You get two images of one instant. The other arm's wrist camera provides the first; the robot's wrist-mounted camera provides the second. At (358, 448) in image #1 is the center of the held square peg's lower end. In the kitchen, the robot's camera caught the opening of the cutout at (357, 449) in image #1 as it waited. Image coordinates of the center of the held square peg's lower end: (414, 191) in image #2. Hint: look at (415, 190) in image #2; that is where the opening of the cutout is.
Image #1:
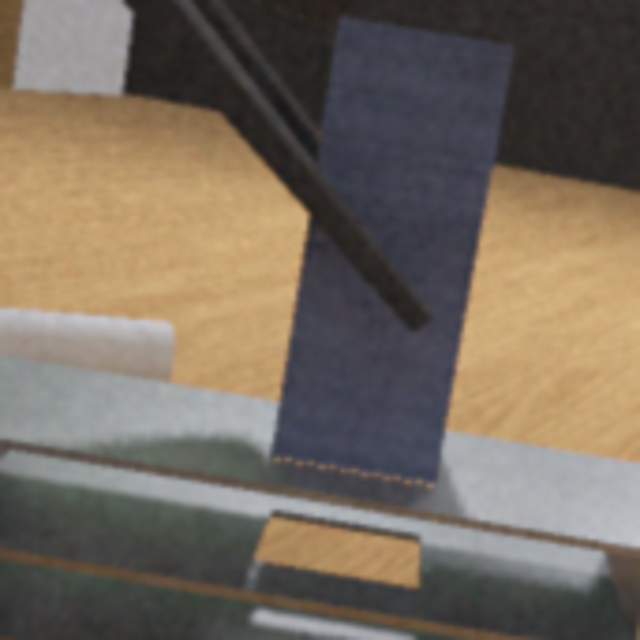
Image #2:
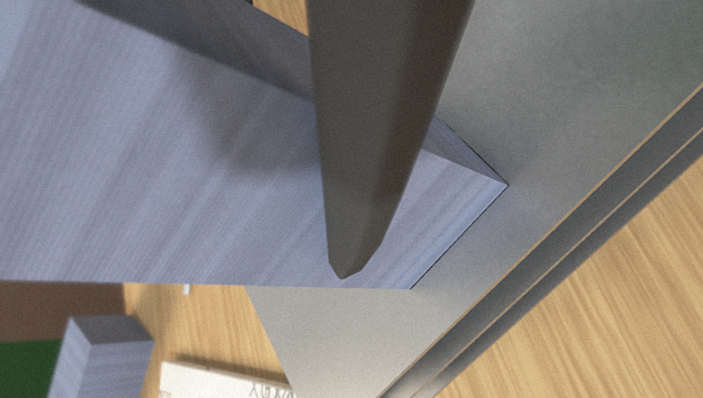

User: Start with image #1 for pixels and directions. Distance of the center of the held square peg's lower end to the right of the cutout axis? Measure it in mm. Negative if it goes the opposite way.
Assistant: 0.1

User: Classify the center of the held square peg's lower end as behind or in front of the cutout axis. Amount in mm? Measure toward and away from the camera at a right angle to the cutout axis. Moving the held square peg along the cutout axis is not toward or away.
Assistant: 0.0 mm
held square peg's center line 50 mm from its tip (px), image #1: (403, 181)
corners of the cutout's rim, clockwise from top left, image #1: (286, 417), (437, 442), (436, 486), (268, 457)
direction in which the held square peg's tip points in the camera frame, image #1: [-0.17, 0.97, 0.17]
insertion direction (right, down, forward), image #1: [-0.17, 0.97, 0.17]
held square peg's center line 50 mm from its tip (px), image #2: (209, 130)
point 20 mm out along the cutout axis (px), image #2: (354, 173)
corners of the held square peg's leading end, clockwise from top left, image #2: (418, 98), (507, 185), (409, 289), (342, 195)
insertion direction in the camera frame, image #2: [0.65, 0.15, 0.75]
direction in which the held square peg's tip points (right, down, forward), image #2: [0.65, 0.15, 0.74]
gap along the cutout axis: 0.2 mm
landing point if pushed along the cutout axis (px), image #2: (414, 191)
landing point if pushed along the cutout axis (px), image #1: (357, 449)
